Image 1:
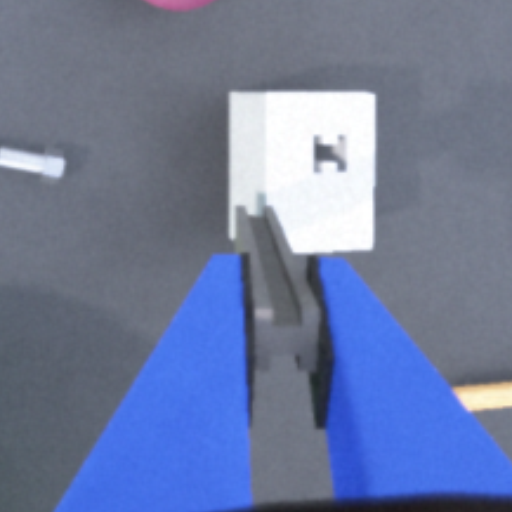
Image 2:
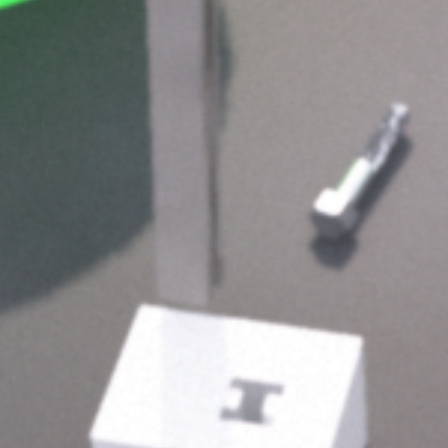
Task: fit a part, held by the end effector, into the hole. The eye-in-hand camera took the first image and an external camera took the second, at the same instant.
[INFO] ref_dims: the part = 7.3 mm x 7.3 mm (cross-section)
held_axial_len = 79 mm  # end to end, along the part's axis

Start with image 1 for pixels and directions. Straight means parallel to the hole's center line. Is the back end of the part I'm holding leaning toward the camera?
Yes.
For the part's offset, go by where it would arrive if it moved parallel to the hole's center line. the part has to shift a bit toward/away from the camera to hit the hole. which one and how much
away, 12.6 mm
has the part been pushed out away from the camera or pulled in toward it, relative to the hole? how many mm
pulled in toward the camera, 12.6 mm
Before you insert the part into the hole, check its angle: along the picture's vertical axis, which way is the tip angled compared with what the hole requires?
Up
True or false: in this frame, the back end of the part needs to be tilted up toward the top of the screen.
True
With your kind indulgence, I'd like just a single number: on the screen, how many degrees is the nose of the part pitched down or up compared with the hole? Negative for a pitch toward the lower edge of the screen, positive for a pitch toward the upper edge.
+6.0°
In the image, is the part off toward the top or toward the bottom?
Bottom
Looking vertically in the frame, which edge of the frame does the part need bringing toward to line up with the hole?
The top edge
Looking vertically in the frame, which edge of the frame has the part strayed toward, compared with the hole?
The bottom edge
